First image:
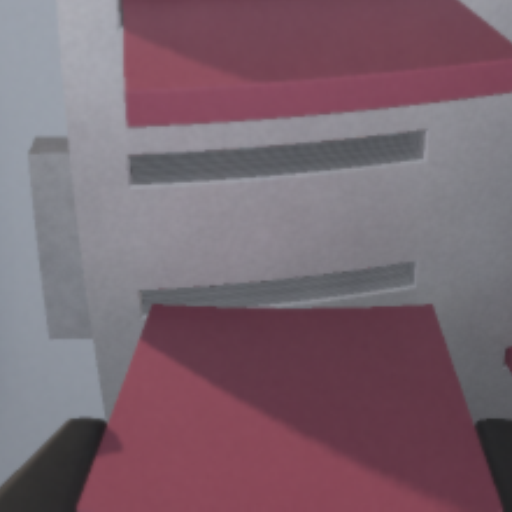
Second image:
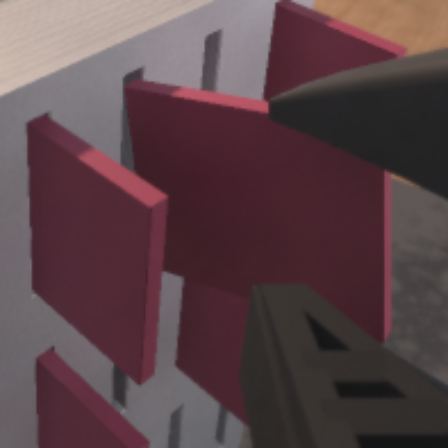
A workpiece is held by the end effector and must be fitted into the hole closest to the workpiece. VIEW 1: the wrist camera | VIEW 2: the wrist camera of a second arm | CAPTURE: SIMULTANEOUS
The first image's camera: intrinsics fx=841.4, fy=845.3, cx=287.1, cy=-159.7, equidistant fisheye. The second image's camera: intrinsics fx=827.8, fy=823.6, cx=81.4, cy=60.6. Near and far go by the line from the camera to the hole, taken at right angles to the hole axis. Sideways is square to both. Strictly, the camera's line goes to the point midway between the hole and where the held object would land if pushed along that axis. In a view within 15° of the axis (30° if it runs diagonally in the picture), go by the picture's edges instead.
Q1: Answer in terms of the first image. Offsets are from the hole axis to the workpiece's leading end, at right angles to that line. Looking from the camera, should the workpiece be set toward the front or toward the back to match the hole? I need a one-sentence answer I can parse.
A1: It should be set toward the front.
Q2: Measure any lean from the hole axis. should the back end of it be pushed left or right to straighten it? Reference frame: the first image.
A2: right
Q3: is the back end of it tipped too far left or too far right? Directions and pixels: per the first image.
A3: left
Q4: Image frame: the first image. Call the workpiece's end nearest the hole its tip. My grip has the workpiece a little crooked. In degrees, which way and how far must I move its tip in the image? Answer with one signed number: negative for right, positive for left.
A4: 8°
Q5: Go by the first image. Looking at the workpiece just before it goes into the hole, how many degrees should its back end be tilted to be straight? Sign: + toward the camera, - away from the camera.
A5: -14°
